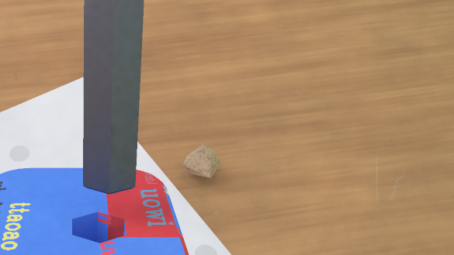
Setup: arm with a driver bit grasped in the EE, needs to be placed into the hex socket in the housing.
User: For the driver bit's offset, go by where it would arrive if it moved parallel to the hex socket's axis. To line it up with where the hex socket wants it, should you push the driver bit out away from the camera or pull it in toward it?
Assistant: Pull in
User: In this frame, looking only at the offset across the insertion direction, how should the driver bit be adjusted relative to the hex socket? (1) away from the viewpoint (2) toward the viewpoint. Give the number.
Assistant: 2
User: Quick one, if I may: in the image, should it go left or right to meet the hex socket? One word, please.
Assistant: left
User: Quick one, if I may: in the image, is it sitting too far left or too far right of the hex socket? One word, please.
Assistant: right
